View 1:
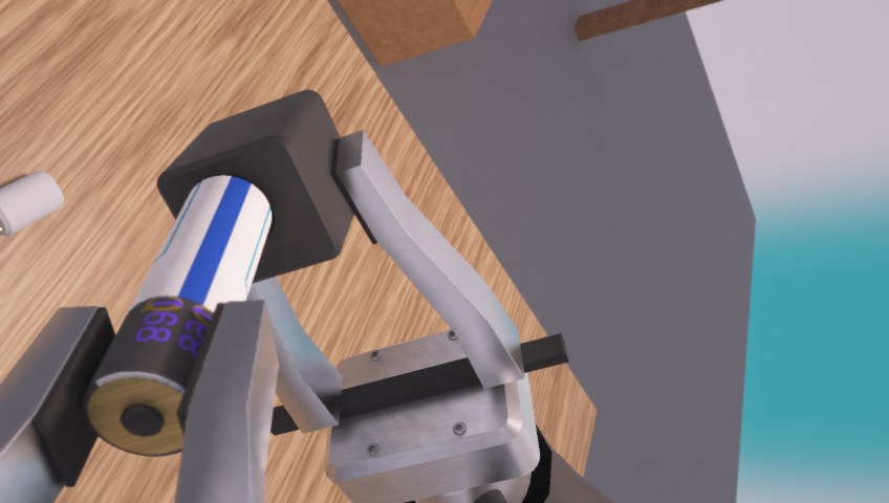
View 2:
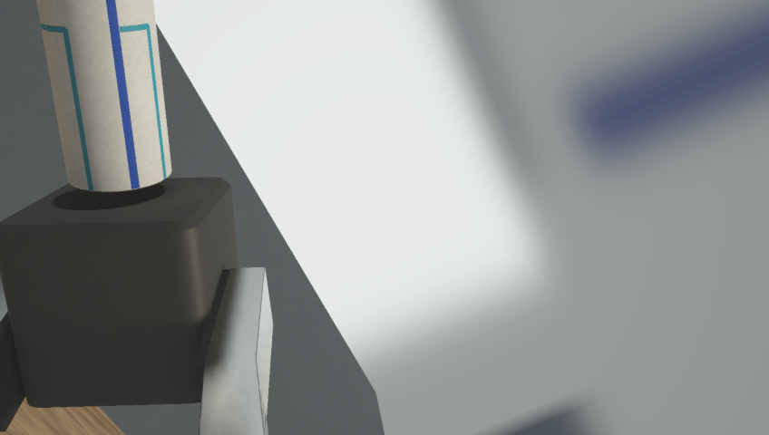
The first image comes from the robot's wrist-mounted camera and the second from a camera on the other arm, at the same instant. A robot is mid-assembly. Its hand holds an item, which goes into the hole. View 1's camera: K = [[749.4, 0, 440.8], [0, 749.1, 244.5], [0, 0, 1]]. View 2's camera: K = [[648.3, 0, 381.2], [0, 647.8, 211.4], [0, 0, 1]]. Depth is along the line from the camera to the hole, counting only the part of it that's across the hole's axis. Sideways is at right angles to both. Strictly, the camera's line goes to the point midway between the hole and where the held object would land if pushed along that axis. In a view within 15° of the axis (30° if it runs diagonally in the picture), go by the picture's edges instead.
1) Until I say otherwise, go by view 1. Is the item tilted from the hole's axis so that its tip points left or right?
left

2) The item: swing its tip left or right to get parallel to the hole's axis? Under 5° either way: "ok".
right

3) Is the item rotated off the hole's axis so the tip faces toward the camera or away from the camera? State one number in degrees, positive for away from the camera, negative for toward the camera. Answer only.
-1

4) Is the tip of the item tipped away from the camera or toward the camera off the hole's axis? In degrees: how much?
toward, 1°

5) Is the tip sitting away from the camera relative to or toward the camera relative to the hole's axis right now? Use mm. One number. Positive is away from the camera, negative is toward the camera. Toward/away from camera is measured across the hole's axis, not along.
-3

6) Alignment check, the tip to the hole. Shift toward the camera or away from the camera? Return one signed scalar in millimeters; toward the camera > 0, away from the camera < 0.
-3
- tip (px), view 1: [229, 211]
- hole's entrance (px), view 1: [230, 214]
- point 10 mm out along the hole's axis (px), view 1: [218, 232]
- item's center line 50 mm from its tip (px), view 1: [175, 342]
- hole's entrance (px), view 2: [110, 195]
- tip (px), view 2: [121, 175]
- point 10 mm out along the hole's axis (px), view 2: [103, 149]
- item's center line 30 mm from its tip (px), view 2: [101, 33]
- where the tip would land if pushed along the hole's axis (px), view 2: [123, 192]
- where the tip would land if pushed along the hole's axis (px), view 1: [234, 205]

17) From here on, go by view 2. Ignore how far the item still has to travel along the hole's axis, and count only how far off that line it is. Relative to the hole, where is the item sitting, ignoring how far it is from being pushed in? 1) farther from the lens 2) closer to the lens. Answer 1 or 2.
1

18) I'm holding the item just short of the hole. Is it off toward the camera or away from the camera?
It's off away from the camera.
